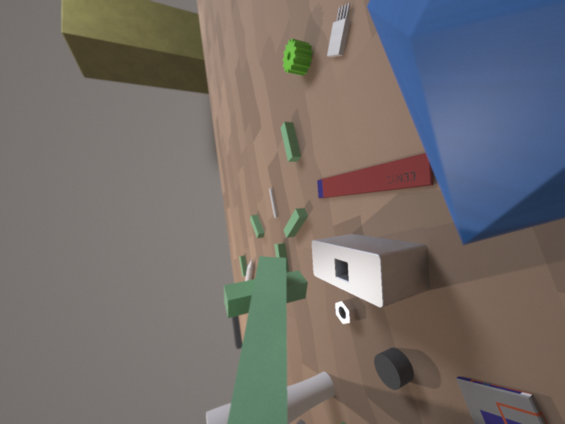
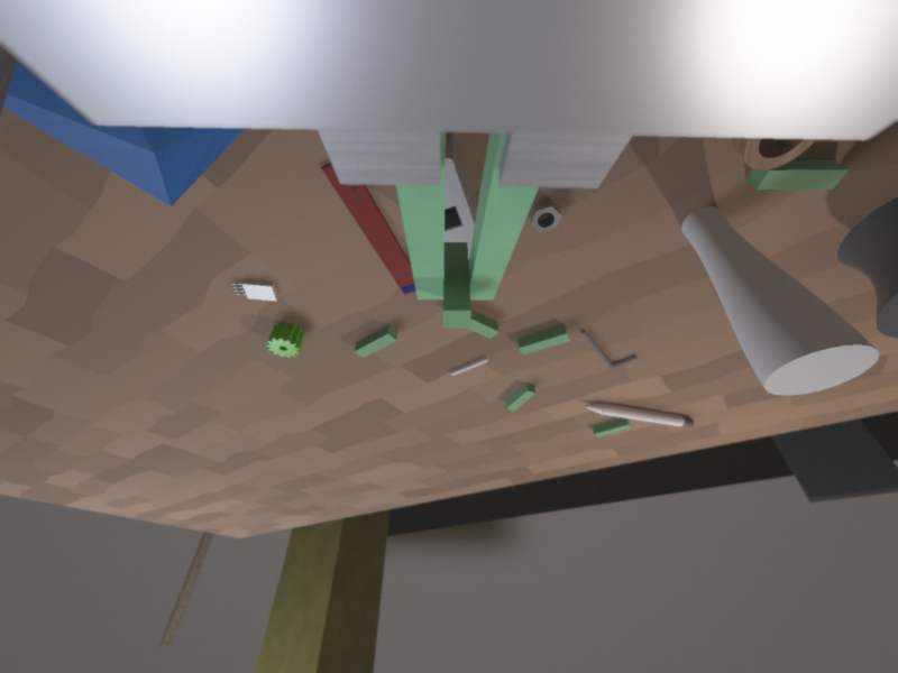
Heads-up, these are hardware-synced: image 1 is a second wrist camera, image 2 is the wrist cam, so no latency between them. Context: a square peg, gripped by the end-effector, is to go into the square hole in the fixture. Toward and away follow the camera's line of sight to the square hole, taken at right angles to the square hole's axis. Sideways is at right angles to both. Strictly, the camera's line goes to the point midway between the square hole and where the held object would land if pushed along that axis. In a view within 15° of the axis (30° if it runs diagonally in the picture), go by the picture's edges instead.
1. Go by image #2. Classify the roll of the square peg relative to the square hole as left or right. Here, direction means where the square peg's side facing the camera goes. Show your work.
Across its tip, its midline runs from (443, 251) to (466, 251)
Matched to the square hole, that would run from (444, 254) to (466, 248)
So it's rolled about 21° right
Answer: right

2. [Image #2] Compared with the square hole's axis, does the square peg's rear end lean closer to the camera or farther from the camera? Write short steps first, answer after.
If it were straight, the square peg would be seen about 37° from end-on
It's seen about 39° from end-on
Its rear end leans 39 - 37 = 2° farther from the camera, so its tip points closer to the camera
Answer: farther
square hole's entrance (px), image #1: (341, 270)
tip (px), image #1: (302, 284)
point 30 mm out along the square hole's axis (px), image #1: (298, 280)
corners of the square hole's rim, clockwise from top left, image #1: (334, 259), (347, 263), (348, 282), (336, 276)
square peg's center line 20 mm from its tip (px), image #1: (268, 291)
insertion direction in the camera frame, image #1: [0.90, -0.08, 0.42]
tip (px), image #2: (455, 251)
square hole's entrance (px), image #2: (448, 219)
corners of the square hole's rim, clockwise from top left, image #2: (434, 213), (455, 206), (462, 225), (442, 231)
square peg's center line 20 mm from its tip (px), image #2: (455, 281)
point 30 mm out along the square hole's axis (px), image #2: (448, 255)
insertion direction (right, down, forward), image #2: [0.01, -0.77, 0.64]
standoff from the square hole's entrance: 26.8 mm
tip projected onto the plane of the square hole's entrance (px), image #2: (455, 220)
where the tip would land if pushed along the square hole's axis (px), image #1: (340, 274)

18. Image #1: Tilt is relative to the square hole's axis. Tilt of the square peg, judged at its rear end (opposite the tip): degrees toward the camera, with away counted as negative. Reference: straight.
-2°

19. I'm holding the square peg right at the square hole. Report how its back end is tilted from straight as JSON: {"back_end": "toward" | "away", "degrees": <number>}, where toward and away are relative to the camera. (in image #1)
{"back_end": "away", "degrees": 2}
